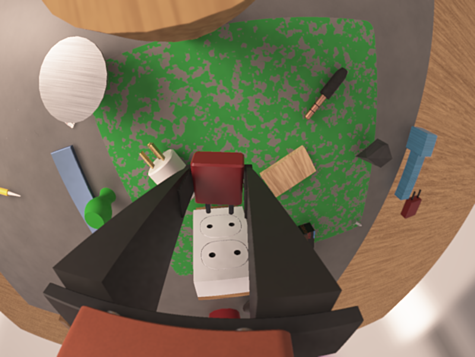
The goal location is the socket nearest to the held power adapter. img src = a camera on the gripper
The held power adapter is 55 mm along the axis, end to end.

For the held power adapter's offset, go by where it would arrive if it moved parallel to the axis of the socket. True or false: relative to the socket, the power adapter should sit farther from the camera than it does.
False
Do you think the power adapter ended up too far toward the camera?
No
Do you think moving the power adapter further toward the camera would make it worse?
No
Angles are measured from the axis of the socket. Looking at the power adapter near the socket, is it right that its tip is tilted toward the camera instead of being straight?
No
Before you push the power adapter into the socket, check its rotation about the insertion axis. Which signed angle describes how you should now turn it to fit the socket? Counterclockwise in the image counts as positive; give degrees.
+10°
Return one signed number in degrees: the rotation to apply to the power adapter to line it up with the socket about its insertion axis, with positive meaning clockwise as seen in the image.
-10
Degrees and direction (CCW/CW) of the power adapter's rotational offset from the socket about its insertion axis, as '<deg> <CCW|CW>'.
10 CW
